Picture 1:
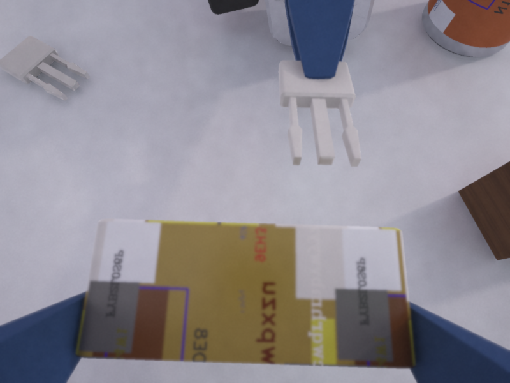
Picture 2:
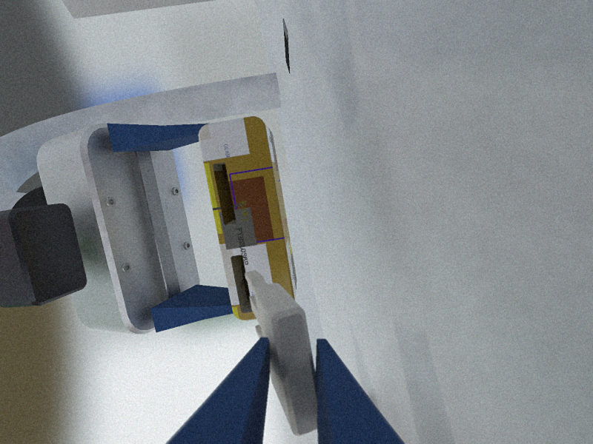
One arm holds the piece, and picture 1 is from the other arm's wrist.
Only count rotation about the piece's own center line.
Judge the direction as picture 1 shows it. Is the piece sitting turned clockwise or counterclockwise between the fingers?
clockwise
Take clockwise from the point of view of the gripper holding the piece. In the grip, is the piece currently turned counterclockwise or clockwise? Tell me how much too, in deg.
counterclockwise, 11°
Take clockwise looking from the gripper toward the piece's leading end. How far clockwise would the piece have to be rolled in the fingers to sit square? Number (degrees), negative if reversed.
+11
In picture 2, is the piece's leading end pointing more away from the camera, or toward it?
away
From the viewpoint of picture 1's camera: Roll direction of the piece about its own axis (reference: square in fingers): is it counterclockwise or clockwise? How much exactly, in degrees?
clockwise, 11°
